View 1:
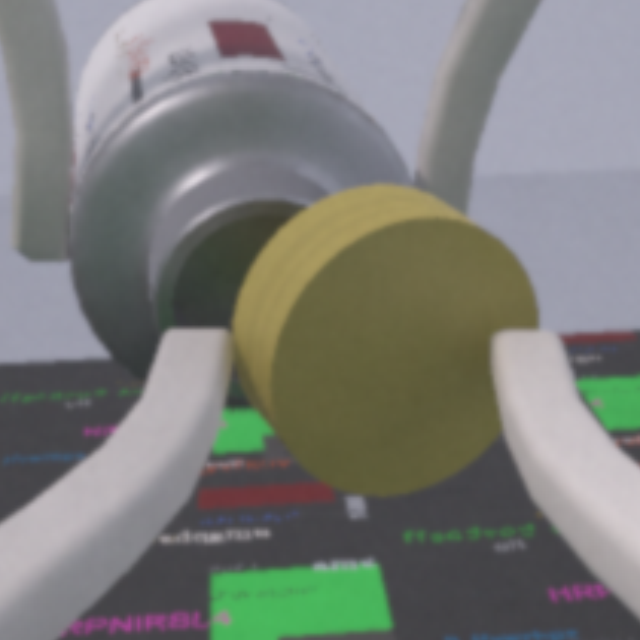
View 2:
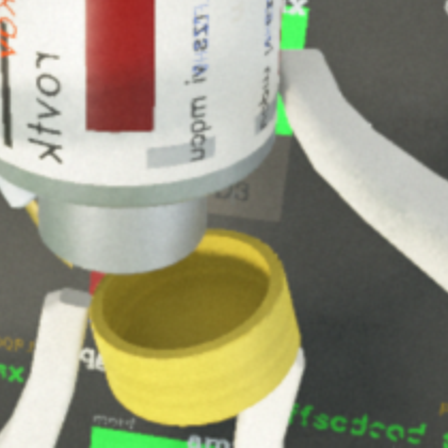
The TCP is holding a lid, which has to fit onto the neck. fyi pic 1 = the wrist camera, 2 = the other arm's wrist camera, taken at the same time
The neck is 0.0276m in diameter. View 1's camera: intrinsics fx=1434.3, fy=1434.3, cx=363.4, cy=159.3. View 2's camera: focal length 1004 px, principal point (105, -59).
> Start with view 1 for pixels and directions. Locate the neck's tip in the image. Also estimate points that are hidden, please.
(264, 301)
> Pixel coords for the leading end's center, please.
(364, 318)
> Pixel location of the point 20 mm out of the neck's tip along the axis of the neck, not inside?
(284, 369)
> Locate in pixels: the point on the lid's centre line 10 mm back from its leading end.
(401, 351)
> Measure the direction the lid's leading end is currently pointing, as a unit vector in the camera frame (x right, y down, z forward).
[-0.41, -0.28, 0.87]
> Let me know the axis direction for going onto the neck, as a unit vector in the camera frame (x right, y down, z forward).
[-0.17, -0.28, 0.94]
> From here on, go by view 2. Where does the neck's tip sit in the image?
(122, 223)
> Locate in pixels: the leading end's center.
(185, 288)
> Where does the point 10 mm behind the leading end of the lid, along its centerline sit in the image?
(198, 337)
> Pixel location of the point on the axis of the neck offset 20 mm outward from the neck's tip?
(122, 325)
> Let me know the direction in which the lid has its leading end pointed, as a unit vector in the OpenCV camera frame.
[-0.25, -0.92, -0.28]
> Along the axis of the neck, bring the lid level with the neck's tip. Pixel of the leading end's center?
(186, 232)
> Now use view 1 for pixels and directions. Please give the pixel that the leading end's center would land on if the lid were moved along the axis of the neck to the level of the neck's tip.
(349, 285)
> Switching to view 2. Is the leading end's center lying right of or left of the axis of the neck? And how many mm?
right, 10.5 mm
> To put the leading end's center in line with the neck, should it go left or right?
left
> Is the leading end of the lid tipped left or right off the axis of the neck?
left
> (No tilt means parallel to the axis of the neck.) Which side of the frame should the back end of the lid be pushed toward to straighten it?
Left
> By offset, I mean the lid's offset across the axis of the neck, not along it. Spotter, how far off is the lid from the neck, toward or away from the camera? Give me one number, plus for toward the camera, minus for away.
+2.1 mm
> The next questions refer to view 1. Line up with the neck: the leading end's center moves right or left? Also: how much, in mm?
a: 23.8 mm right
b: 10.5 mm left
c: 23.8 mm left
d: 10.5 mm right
b
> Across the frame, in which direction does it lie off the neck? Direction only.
right
